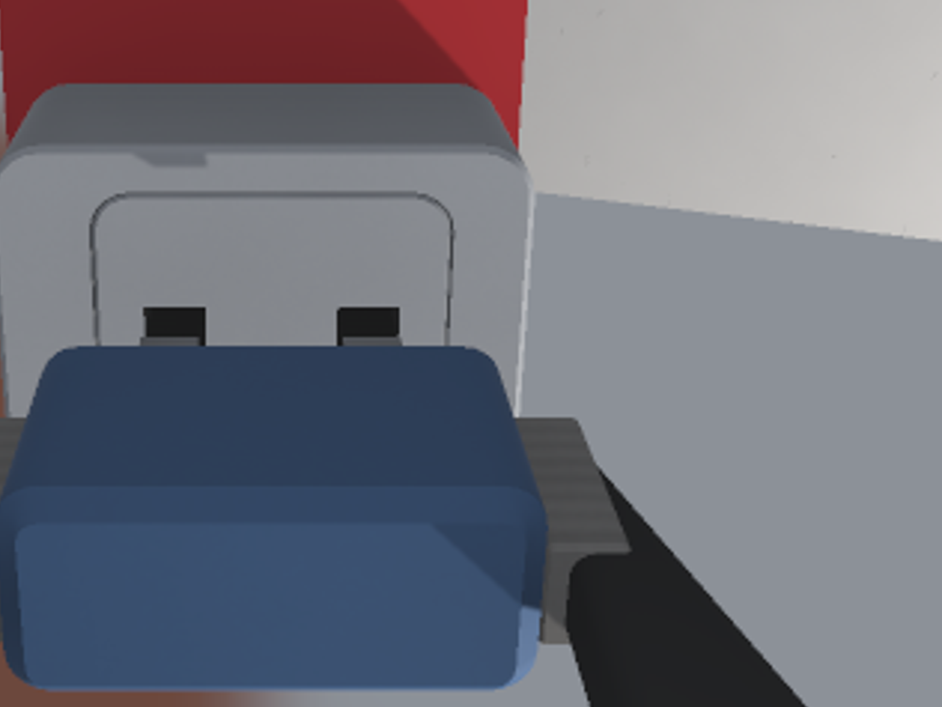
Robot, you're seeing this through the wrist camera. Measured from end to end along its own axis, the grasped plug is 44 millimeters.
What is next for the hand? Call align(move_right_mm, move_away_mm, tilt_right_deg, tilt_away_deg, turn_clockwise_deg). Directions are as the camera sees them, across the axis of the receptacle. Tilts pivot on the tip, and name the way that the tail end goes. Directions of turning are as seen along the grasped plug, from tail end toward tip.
align(0.1, -0.1, 0, 0, 0)

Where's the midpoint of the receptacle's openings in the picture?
[271, 326]

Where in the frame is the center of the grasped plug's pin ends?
[270, 350]

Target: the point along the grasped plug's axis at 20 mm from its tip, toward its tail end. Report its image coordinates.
[270, 446]

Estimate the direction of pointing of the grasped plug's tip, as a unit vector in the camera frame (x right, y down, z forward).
[0.00, -0.36, 0.93]

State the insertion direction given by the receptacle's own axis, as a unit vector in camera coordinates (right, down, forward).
[0.00, -0.35, 0.94]

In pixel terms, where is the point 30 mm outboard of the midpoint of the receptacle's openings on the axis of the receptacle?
[271, 467]

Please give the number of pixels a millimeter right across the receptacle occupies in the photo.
8.8

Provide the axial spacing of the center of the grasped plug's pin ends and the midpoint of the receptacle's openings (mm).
6
